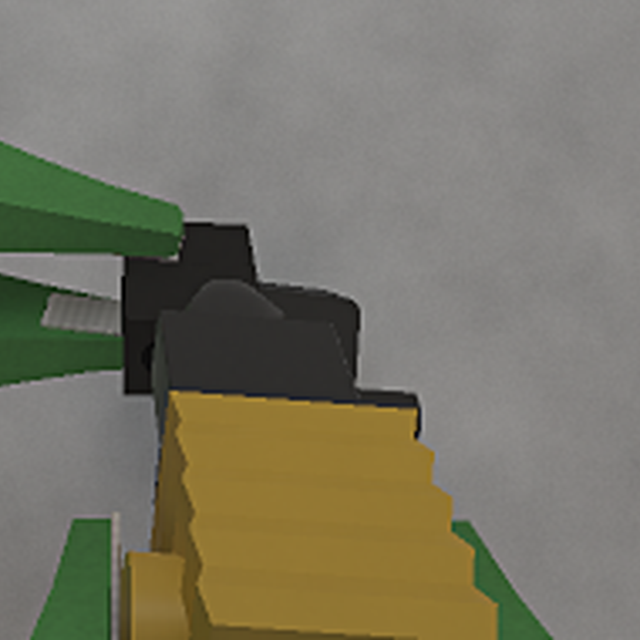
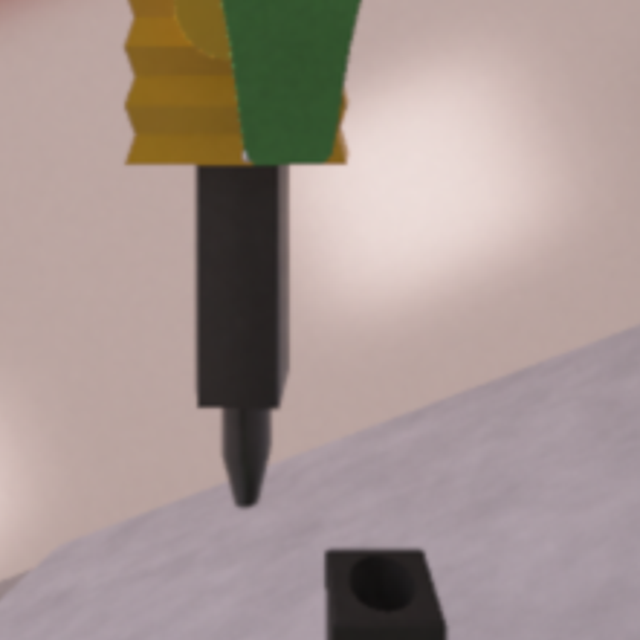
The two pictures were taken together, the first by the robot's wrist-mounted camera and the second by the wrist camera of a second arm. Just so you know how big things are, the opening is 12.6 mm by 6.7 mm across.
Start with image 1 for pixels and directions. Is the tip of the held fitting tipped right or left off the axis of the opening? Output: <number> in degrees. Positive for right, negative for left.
-3
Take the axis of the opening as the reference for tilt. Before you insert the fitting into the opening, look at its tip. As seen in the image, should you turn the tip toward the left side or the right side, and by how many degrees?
The right side, 3 degrees
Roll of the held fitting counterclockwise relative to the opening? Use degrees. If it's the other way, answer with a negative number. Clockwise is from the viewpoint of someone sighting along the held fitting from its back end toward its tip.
-4
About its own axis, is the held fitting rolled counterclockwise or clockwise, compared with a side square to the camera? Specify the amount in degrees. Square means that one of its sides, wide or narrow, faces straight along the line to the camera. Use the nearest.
Clockwise, 19°
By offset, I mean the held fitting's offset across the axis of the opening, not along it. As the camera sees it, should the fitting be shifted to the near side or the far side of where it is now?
the far side
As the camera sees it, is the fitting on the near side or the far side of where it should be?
the near side
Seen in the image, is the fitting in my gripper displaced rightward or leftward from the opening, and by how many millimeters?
Rightward, 4.9 mm
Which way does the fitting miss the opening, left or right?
right
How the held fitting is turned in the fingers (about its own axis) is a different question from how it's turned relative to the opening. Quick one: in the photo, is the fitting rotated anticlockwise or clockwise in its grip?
It's rotated clockwise in its grip.
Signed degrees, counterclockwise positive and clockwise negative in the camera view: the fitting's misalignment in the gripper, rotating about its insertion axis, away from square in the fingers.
-7°
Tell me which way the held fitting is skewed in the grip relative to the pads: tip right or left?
Left
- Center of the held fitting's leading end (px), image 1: (227, 289)
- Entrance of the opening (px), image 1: (193, 359)
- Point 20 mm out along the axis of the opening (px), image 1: (204, 467)
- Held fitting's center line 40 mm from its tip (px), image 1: (286, 542)
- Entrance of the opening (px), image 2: (381, 582)
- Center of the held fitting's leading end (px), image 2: (246, 499)
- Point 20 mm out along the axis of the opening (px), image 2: (380, 389)
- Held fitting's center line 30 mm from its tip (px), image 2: (245, 211)
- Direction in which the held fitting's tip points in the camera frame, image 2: [0.00, 1.00, 0.03]
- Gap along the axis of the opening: 7.6 mm
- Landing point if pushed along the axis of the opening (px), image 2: (247, 570)
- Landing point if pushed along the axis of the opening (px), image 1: (222, 255)
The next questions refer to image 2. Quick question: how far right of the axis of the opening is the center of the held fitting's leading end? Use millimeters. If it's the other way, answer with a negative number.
-13.7
